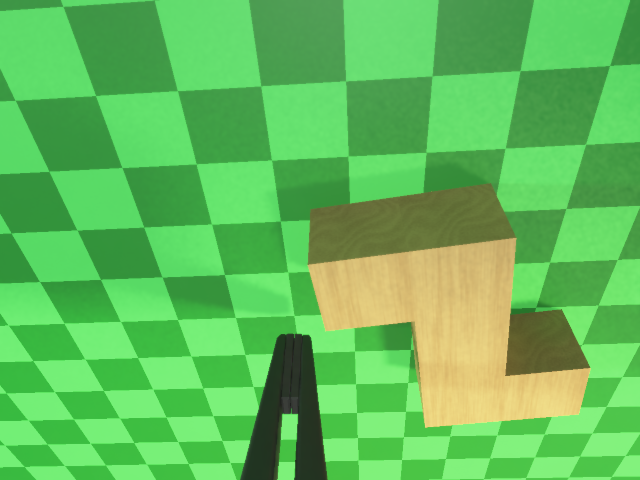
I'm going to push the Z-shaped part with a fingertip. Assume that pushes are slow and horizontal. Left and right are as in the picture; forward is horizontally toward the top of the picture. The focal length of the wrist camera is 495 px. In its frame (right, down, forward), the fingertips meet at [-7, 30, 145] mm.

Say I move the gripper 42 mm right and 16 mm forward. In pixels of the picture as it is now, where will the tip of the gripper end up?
[446, 303]

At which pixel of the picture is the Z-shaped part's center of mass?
[454, 319]

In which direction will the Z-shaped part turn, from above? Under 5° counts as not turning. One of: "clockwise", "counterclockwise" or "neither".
clockwise
